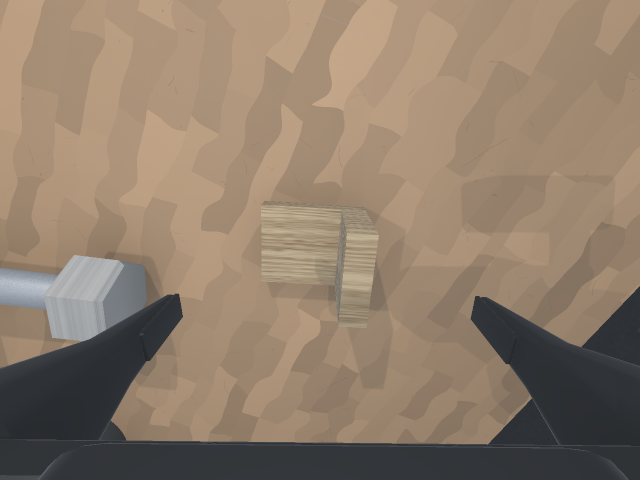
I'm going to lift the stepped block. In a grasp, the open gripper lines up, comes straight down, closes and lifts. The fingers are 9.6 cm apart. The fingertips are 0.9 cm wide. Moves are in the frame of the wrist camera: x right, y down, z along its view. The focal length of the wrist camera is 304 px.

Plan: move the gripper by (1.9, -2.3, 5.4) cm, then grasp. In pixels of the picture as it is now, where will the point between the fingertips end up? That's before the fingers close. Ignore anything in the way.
(362, 237)

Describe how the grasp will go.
The fingers miss it, and close on air.

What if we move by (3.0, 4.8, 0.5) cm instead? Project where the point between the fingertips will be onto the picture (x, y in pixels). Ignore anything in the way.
(413, 440)

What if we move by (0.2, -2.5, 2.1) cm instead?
(330, 233)

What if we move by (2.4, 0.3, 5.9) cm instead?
(370, 287)

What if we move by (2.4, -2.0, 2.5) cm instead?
(384, 244)

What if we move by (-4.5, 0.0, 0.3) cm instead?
(194, 304)

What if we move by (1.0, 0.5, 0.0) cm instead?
(356, 322)

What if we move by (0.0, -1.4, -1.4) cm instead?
(327, 266)

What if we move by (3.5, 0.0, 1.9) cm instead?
(413, 295)
